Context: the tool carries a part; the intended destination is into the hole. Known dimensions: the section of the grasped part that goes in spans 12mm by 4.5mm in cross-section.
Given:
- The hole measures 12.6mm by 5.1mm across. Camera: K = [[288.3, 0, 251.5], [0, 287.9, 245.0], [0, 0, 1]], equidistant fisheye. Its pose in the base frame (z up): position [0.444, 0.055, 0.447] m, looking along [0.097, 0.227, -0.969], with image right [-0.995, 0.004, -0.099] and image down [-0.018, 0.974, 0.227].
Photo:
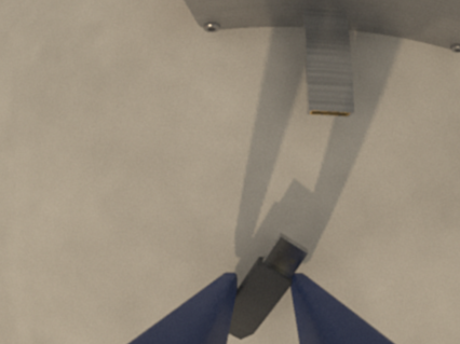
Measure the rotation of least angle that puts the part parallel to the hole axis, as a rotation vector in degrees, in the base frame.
[4, 0, 32]
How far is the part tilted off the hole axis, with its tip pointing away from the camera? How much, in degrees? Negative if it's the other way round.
-1
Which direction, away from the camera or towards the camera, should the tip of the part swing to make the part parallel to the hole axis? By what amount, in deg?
away, 1°
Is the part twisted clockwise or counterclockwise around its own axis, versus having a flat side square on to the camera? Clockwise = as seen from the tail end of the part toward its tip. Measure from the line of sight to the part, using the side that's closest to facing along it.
clockwise
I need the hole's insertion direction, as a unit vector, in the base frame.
[0.00, -1.00, 0.00]
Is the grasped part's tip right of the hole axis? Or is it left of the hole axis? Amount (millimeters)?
left, 11.8 mm
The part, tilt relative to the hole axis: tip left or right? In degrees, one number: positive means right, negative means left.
32
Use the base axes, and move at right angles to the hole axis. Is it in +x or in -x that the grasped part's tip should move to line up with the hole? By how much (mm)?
-x, 11.8 mm
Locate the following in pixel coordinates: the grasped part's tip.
(294, 242)
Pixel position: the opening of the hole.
(329, 113)
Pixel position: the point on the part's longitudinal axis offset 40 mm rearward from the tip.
(238, 321)
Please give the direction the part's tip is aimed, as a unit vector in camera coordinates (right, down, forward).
[0.52, -0.80, -0.31]
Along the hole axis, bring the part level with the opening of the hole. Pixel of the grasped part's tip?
(295, 112)
